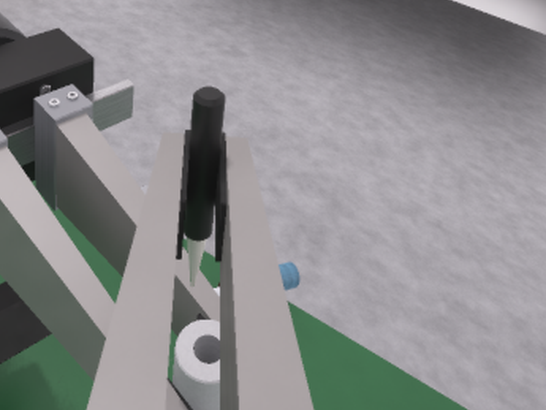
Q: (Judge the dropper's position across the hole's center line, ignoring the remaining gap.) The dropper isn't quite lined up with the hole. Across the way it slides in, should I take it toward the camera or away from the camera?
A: away
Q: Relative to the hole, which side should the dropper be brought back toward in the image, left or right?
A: Right
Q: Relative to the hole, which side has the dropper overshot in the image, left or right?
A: Left
